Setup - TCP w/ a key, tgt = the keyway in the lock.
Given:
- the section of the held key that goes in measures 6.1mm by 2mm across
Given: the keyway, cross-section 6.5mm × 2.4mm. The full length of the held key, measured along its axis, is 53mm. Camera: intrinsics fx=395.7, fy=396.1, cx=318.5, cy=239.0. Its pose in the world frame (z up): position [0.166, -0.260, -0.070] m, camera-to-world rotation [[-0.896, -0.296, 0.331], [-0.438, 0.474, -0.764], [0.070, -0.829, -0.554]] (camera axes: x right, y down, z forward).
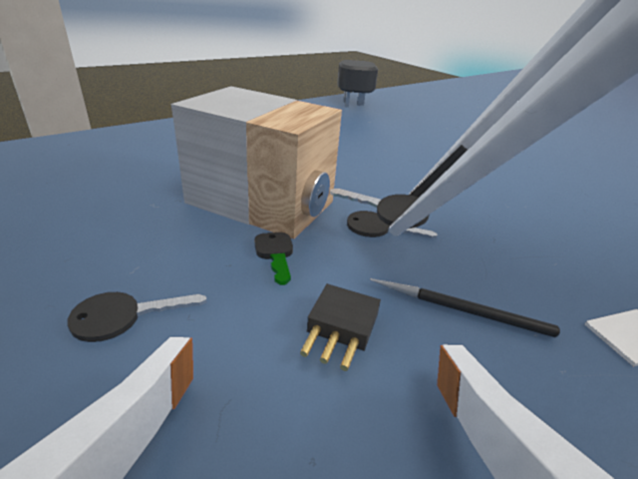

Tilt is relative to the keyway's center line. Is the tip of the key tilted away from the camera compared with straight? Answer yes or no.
yes
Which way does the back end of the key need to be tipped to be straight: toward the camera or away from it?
The back end needs to be tipped away from the camera.
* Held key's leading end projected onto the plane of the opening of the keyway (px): (318, 187)
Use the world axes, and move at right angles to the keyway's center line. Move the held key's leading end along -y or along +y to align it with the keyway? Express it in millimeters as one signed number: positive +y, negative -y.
-4.0
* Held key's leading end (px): (330, 191)
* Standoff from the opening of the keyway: 7.6 mm
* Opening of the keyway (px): (320, 195)
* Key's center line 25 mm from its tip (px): (374, 202)
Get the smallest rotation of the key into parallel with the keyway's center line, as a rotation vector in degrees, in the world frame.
[0, -2, 3]
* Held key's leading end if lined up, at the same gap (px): (332, 198)
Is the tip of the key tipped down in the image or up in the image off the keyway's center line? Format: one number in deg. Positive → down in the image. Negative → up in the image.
1
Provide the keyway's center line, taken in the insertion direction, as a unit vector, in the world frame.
[1.00, 0.00, 0.00]
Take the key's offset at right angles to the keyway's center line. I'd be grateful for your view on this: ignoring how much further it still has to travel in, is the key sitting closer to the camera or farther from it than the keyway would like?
closer
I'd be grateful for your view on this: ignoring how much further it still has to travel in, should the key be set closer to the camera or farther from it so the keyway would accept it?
farther
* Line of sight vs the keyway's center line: 69°
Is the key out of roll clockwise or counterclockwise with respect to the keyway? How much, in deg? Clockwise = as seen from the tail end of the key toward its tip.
Can't tell exactly from this view: probably between 4° clockwise and 37° counterclockwise. I'd look again from closer, or from another side.
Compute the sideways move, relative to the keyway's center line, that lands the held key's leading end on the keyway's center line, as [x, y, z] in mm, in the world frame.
[0.0, -4.0, -6.2]
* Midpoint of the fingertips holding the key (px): (401, 215)
